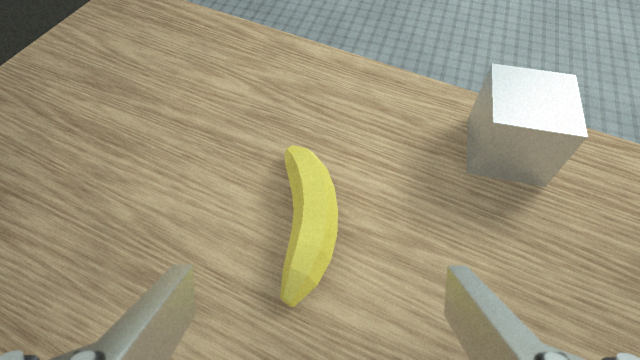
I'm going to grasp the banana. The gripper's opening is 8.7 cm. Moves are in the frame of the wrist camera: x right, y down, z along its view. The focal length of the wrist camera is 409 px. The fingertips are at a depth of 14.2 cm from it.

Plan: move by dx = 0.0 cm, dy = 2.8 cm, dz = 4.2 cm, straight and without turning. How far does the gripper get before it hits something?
All the way
